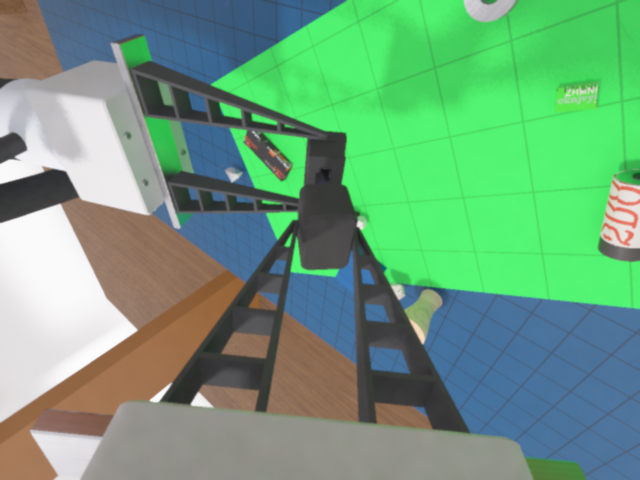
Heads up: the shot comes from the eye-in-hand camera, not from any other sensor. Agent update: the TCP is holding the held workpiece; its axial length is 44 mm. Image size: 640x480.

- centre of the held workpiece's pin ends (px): (316, 192)
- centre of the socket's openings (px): (323, 191)
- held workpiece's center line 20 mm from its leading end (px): (321, 215)
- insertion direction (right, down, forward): [0.00, -0.69, 0.72]
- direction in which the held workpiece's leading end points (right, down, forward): [-0.14, -0.70, 0.70]
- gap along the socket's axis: 0.002 m
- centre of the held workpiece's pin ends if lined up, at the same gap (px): (323, 193)
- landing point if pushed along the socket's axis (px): (316, 190)
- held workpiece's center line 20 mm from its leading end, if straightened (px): (316, 214)

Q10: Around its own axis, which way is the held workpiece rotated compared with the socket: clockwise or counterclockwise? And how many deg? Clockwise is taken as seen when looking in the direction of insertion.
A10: 0°

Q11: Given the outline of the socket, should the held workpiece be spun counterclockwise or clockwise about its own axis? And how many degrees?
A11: 0°

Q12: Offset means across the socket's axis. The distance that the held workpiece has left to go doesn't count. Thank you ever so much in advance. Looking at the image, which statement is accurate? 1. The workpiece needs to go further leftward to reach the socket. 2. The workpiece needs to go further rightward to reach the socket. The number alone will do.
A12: 2

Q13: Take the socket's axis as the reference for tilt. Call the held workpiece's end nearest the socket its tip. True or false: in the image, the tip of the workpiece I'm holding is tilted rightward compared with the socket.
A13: False

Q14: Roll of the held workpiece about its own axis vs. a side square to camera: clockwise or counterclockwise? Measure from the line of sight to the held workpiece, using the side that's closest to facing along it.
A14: clockwise

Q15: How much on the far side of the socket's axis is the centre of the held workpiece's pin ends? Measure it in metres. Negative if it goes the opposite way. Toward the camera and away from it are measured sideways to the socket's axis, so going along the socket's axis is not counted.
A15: 0.000

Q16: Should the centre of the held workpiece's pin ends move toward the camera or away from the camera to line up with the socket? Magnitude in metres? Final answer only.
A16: 0.000 m

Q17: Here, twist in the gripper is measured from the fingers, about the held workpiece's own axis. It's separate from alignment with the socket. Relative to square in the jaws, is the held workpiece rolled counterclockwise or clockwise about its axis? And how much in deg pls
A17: 0°
